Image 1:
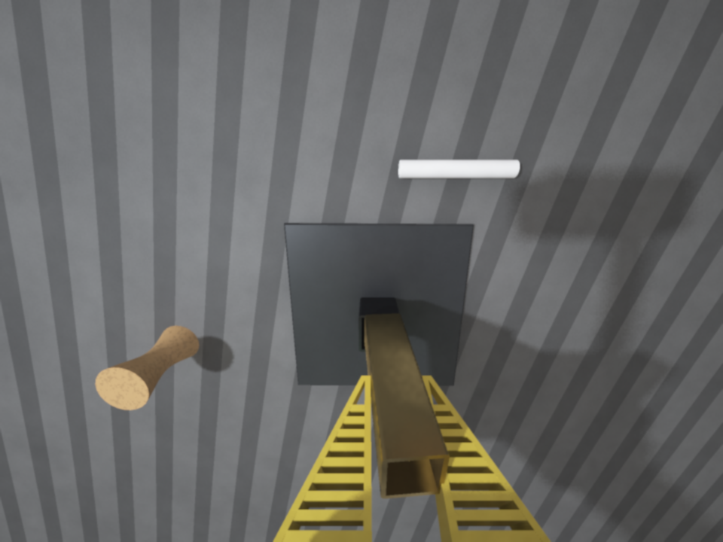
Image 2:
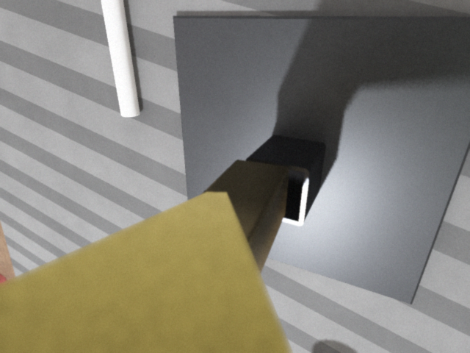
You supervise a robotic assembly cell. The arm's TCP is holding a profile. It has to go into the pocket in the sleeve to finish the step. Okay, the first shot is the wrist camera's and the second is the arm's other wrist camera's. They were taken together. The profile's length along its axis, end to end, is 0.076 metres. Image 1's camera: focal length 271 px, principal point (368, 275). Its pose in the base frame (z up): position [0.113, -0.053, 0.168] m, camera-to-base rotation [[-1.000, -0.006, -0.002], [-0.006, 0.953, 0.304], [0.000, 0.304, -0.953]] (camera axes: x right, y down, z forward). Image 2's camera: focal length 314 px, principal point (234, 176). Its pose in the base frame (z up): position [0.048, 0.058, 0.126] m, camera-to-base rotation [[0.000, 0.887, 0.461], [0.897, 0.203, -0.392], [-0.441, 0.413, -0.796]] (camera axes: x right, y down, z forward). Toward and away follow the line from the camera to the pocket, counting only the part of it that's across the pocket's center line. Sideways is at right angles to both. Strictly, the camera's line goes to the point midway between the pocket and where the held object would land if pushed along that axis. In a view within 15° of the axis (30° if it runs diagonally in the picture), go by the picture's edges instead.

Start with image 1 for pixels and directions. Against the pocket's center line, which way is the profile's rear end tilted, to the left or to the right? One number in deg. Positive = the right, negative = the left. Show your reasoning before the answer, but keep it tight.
Tip at (382, 329)
50 mm back along its center line: (398, 404)
If it were straight, that would be at (389, 393)
The difference has a component of 8.5 px to the right
At about 2.58 px/mm, that's 8.5 / 2.58 = 3.3 mm
Its rear end leans asin(3.3 / 50) = 4° that way, so its tip points to the left
Answer: 4

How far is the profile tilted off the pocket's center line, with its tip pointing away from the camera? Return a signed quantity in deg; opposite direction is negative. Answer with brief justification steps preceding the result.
If it were straight, the profile would be seen about 29° from end-on
It's seen about 36° from end-on
Its rear end leans 36 - 29 = 7° further from the camera, so its tip points nearer to the camera
Answer: -7

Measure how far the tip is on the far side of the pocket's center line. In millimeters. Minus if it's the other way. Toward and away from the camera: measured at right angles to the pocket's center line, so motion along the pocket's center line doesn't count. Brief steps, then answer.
Image 1: tip at (382, 329), pocket at (379, 334)
Image 2: tip at (259, 188), pocket at (274, 192)
Let g be the gap along the axis, d the offset away from image 1's camera, and s the offset to the right in image 1
s ≈ 2.1 mm
In image 1 it looks -2.5 mm out along the axis: 0.5 g + 0.87 d - 0.01 s = -2.5
In image 2 it looks 2.2 mm out along the axis: 0.57 g - 0.46 d - 0.68 s = 2.2
Solving: g = 2.8 mm, d = -4.4 mm
Answer: -4.4

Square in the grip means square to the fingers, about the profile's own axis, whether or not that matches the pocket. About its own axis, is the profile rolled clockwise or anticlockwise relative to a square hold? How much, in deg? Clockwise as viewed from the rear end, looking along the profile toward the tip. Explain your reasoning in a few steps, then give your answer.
Across its tip, its midline runs from (364, 329) to (400, 328)
Square in the fingers, that would run from (364, 330) to (400, 328)
So it's rolled about 0°
Answer: 0°
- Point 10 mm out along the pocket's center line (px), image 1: (380, 343)
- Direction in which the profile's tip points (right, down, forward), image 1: [-0.08, -0.41, 0.91]
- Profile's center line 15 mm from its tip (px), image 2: (247, 207)
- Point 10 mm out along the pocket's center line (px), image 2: (264, 205)
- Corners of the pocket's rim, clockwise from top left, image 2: (249, 161), (304, 172), (299, 222), (248, 208)
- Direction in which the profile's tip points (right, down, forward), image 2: [0.33, -0.36, 0.87]
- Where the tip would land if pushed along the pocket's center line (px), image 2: (262, 185)
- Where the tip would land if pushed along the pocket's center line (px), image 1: (382, 326)

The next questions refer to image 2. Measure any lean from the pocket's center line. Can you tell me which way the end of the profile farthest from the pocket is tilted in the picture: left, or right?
Right

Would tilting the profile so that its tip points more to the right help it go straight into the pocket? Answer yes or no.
yes
